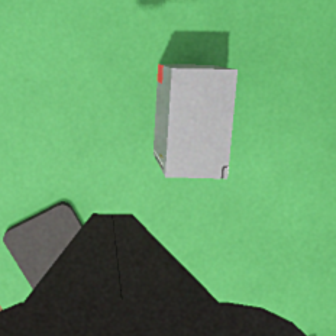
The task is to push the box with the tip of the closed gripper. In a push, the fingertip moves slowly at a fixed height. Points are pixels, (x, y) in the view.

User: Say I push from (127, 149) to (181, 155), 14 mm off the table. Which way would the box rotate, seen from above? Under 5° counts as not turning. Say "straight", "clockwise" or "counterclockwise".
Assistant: counterclockwise
